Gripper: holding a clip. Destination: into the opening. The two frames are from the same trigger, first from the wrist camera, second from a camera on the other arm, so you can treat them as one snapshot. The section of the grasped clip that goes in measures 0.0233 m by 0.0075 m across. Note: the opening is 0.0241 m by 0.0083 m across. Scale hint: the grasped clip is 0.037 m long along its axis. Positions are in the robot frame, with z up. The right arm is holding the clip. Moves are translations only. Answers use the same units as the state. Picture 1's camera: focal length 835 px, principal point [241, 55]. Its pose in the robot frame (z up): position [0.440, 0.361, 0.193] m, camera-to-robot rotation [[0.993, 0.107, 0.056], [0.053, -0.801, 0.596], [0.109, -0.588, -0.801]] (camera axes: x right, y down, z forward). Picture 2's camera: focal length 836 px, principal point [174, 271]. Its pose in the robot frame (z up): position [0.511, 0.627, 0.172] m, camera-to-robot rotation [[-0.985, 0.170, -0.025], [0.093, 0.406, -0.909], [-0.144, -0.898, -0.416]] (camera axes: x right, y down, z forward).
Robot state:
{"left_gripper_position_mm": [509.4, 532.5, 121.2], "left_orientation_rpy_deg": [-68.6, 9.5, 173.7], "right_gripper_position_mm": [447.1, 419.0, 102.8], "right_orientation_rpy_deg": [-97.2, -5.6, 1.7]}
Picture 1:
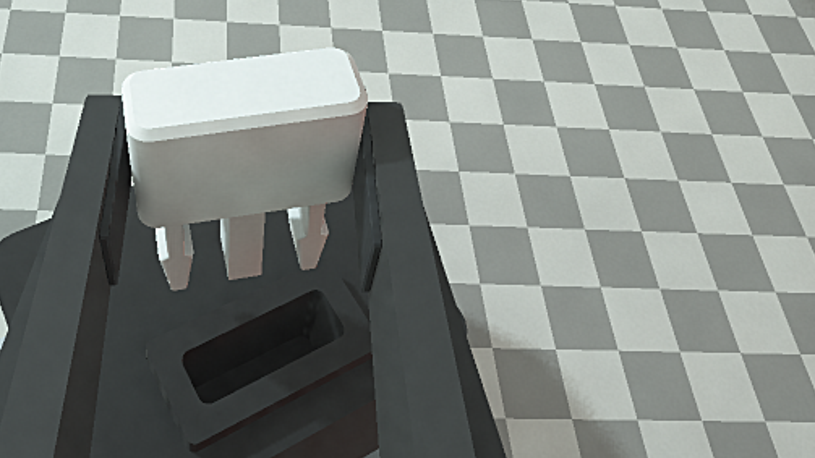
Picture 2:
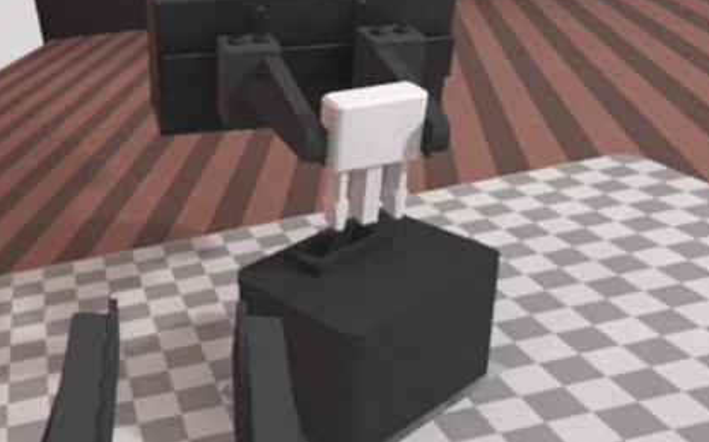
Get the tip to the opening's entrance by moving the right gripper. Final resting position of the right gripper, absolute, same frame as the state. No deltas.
[452.3, 409.8, 93.2]
